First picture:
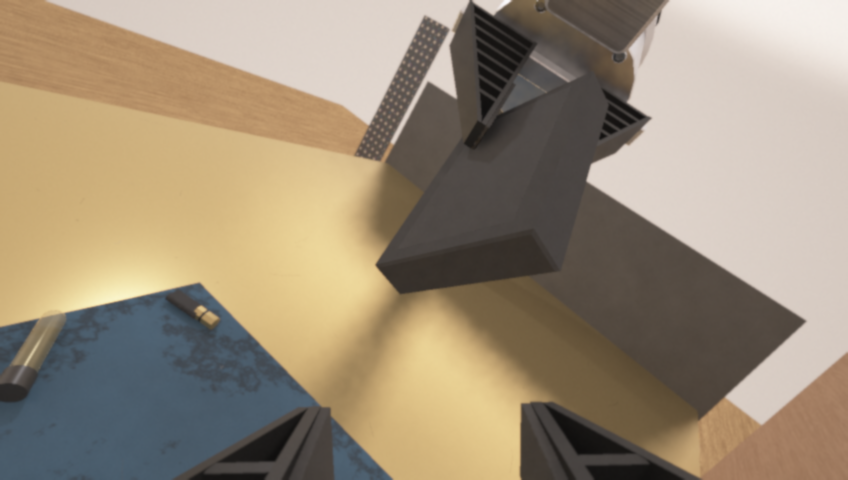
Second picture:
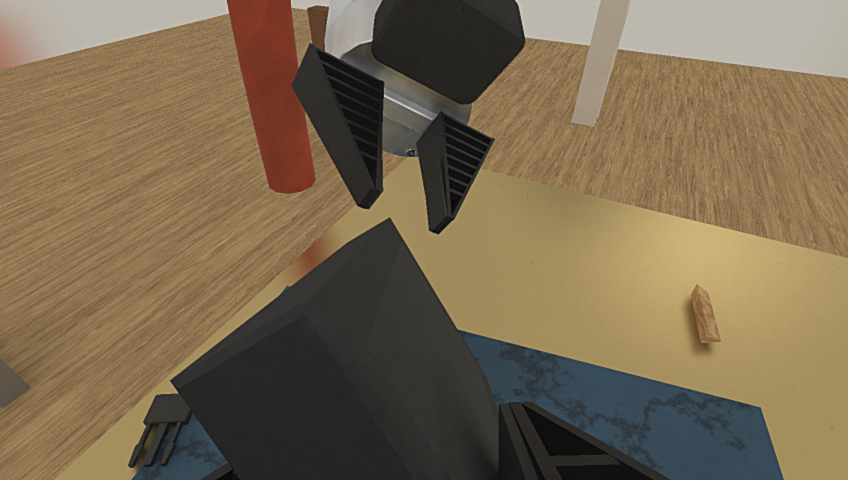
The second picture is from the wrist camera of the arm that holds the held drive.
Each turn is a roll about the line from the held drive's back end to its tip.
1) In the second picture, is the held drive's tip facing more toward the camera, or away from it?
away
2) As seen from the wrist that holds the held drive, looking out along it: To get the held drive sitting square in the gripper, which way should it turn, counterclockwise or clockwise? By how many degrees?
29 degrees clockwise
